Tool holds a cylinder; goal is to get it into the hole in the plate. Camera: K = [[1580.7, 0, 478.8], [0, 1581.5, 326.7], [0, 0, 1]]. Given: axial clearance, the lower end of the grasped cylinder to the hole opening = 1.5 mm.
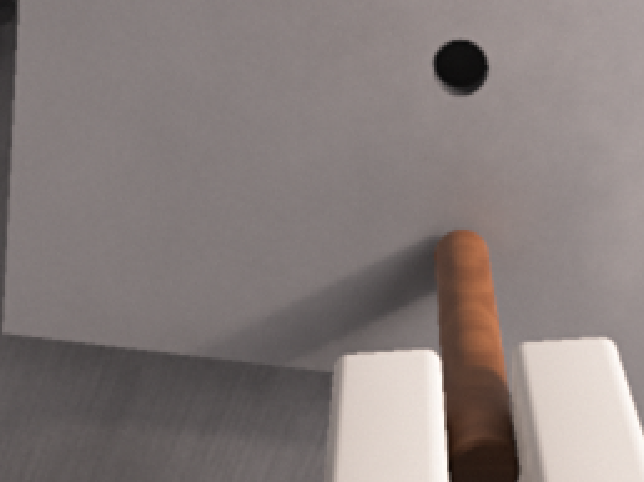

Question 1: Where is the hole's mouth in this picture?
(460, 68)
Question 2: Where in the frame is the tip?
(461, 253)
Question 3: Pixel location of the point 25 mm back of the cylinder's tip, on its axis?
(468, 324)
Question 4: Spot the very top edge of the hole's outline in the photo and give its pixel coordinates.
(460, 39)
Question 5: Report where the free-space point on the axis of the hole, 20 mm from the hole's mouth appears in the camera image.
(462, 88)
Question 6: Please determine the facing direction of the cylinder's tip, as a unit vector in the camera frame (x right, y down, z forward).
[-0.05, -0.39, 0.92]
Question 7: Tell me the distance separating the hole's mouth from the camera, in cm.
21.4 cm
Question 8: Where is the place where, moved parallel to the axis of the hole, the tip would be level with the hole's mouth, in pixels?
(461, 251)
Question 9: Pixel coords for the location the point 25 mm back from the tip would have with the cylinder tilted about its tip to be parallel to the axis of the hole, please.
(463, 302)
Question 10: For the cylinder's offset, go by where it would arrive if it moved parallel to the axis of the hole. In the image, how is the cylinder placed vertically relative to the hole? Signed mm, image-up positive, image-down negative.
-25.1 mm
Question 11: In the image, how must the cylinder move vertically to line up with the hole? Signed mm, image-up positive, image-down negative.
+25.1 mm
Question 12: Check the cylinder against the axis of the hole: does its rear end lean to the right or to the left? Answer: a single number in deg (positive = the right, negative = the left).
1
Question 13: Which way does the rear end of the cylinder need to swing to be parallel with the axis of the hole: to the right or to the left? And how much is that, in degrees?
1 deg left
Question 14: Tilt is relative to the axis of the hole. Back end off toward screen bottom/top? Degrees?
Toward screen bottom, 7°
